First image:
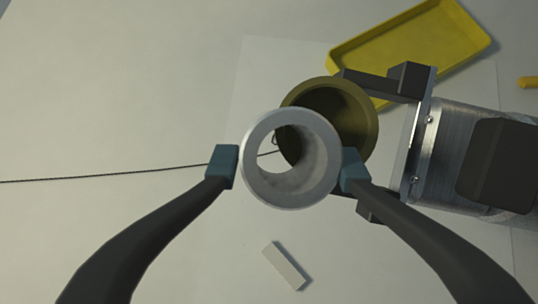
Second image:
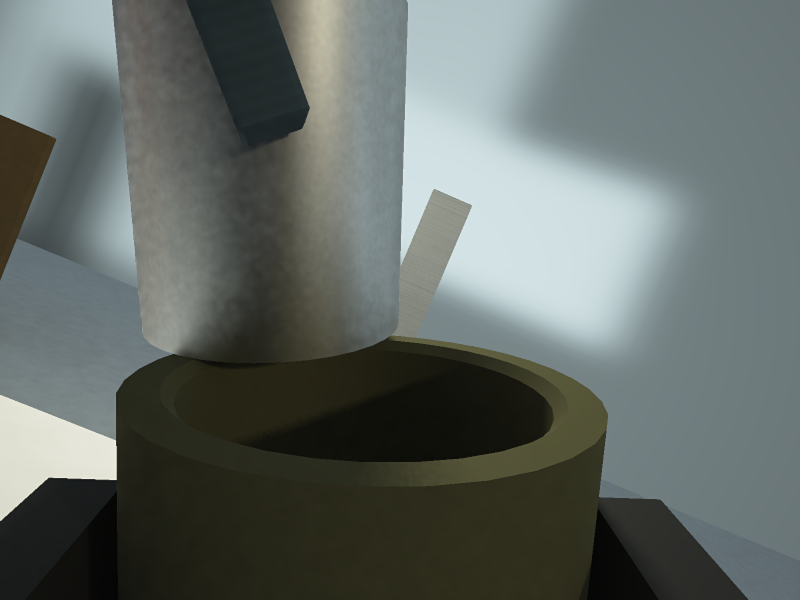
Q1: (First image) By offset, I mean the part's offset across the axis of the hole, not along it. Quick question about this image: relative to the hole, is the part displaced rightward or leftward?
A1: It's displaced leftward.

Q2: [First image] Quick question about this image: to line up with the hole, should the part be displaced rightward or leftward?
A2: It should be displaced rightward.

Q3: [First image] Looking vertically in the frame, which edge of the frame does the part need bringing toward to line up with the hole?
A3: The top edge

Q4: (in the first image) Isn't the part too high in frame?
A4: No

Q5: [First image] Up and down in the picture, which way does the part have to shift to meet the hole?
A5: Up

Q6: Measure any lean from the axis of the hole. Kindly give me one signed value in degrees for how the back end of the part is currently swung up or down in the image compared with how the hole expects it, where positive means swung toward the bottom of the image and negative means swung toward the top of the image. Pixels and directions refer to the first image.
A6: +3.2°

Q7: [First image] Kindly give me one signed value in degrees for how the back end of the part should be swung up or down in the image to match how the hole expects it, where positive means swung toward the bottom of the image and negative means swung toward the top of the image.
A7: -3.2°

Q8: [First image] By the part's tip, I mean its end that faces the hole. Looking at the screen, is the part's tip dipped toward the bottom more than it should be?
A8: No

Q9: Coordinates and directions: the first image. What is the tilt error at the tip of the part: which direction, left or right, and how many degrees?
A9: Left, 5.9°

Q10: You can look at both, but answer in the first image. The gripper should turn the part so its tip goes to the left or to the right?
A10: So the tip goes to the right.

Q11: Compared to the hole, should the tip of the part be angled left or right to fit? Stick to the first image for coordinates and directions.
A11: Right.
